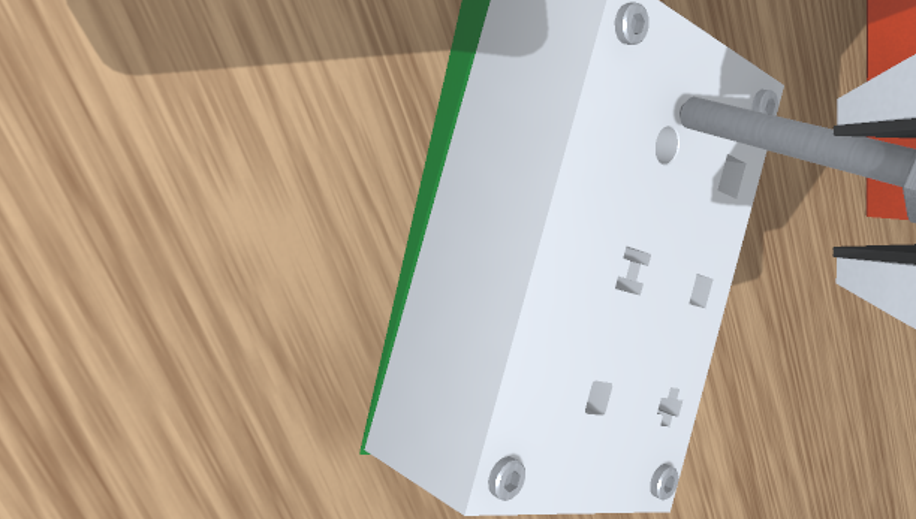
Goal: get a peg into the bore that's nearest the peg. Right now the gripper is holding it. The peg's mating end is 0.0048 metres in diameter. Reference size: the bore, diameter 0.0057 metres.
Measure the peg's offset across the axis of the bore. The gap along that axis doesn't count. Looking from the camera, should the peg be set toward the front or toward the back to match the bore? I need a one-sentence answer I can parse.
It should be set toward the front.
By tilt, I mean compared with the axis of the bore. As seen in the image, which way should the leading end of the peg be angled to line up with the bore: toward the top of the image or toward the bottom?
bottom
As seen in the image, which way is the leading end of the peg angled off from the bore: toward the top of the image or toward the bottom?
top
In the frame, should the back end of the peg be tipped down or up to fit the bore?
up
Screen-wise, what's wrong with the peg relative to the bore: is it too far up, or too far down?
It's too far up on the screen.
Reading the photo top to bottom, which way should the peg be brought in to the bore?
Toward the bottom
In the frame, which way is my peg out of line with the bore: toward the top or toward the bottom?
top
